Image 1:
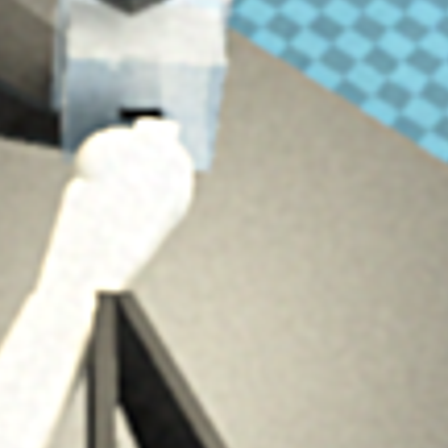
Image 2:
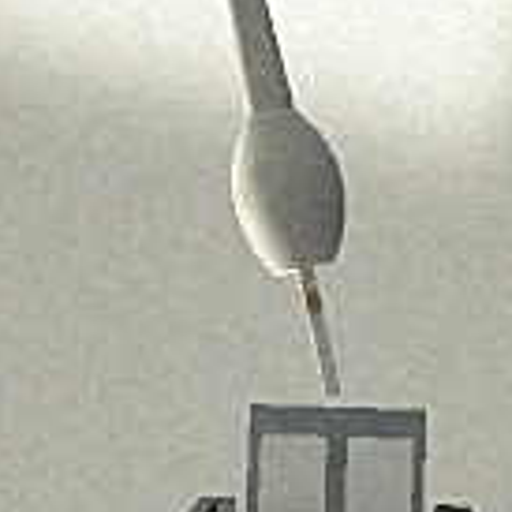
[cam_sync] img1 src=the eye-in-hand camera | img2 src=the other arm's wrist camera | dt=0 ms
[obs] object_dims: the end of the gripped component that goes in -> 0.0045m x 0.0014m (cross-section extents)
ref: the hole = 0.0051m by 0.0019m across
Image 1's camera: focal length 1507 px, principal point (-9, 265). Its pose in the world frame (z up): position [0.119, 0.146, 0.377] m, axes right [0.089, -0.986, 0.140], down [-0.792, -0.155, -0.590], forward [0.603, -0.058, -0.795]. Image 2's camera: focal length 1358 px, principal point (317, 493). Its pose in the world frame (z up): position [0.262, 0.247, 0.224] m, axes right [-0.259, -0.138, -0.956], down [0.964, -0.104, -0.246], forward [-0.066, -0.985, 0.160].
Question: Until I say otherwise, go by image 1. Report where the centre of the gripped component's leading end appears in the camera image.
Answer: (158, 127)
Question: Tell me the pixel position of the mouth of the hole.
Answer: (141, 115)
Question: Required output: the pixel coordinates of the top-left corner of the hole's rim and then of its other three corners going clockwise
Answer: (121, 107), (162, 110), (161, 123), (119, 121)
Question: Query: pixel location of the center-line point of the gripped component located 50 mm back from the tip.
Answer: (72, 301)
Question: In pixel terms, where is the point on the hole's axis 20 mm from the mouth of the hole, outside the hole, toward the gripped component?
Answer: (144, 216)
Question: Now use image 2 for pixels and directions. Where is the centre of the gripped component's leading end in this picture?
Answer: (333, 394)
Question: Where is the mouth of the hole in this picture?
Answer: (337, 423)
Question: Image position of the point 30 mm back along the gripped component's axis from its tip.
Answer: (264, 83)
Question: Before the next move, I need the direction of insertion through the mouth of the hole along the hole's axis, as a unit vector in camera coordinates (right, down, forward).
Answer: [-0.04, 0.99, -0.10]
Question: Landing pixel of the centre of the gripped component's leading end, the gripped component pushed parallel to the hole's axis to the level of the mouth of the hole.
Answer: (332, 425)
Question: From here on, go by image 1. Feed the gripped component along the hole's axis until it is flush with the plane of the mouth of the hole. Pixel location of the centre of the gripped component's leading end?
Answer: (157, 113)
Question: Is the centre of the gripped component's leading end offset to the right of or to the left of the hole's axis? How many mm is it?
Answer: right, 2.0 mm
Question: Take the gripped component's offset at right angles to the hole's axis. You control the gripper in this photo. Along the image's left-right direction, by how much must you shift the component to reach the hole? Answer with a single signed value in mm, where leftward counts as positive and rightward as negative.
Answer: +2.0 mm
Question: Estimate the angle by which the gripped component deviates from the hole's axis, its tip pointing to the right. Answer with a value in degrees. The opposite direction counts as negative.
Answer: 10
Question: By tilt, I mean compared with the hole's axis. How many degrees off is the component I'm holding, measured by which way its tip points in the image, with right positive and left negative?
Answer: 10°
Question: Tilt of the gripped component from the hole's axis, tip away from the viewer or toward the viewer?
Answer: away
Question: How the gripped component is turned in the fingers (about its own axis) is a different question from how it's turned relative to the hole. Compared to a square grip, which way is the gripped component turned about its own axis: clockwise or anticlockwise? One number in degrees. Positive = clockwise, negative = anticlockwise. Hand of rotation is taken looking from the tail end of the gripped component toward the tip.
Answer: 2
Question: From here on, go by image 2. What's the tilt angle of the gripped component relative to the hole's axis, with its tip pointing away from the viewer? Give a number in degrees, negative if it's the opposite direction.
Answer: 12
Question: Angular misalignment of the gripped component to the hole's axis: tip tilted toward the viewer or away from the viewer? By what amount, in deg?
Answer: away, 12°
